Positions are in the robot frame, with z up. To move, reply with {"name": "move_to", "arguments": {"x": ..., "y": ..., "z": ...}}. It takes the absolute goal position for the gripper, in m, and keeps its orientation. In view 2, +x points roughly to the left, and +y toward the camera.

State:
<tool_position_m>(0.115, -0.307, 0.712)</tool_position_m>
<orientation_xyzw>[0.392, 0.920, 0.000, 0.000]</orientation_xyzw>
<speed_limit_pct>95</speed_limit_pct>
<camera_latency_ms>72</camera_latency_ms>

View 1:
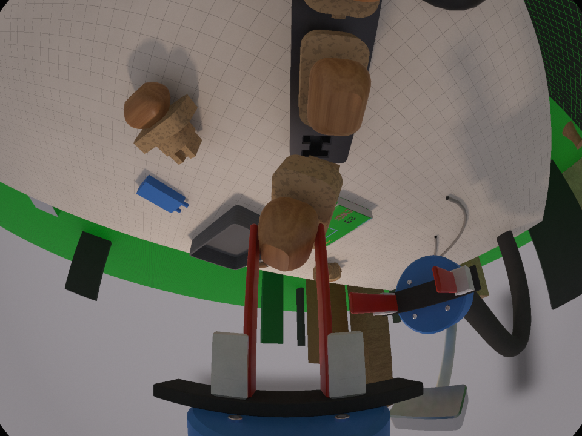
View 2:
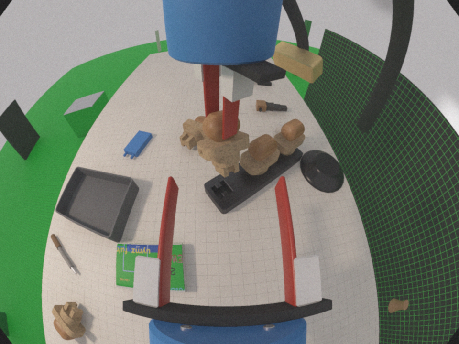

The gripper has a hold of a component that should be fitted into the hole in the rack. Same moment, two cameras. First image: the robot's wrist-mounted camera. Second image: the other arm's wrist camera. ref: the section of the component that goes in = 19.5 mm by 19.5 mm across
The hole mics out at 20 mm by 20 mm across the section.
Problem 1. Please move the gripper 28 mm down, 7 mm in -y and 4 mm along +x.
{"name": "move_to", "arguments": {"x": 0.119, "y": -0.314, "z": 0.684}}
